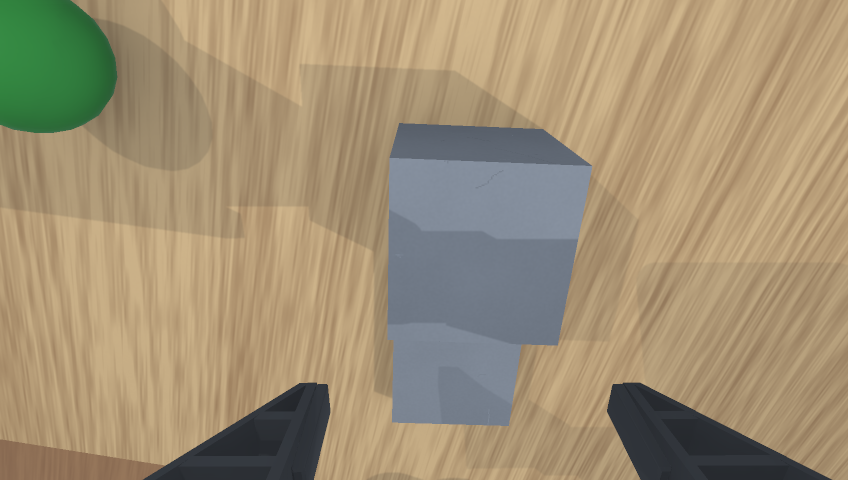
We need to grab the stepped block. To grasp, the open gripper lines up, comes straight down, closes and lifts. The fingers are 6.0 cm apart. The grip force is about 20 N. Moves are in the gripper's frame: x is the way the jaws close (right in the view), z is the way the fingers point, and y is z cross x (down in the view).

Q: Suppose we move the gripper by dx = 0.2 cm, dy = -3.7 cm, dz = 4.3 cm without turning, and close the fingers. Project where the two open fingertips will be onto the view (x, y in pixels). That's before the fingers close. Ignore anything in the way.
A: [356, 174] and [578, 174]

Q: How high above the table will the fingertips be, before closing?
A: 0.9 cm

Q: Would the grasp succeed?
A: Yes

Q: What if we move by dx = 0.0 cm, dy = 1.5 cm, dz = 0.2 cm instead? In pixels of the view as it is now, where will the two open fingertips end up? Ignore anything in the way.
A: [336, 441] and [594, 441]

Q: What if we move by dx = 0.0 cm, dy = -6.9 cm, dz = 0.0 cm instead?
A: [293, 50] and [681, 51]

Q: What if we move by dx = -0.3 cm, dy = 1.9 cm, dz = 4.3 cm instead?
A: [349, 347] and [538, 347]
